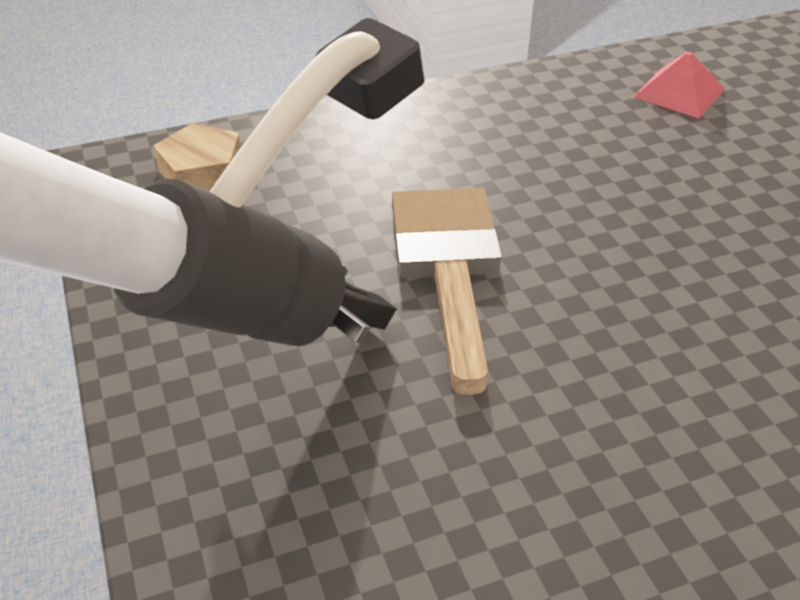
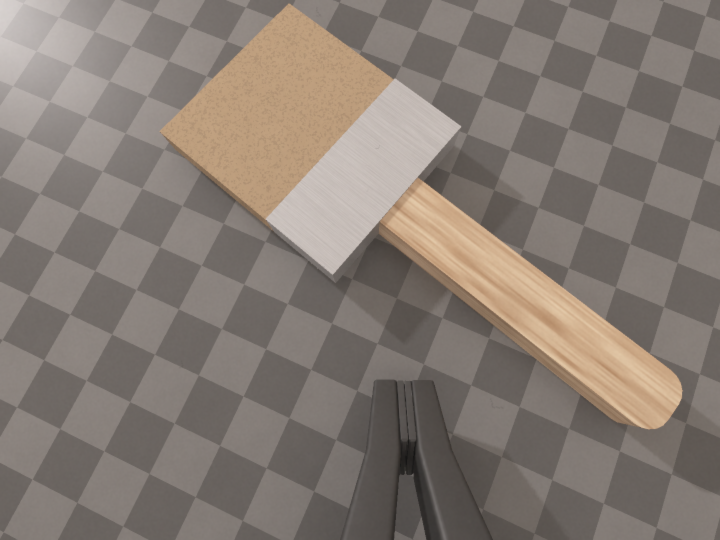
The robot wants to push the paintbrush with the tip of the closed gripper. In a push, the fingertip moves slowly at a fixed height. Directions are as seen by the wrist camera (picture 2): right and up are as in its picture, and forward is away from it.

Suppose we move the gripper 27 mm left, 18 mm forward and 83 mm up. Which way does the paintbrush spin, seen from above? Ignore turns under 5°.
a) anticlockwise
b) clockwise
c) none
b
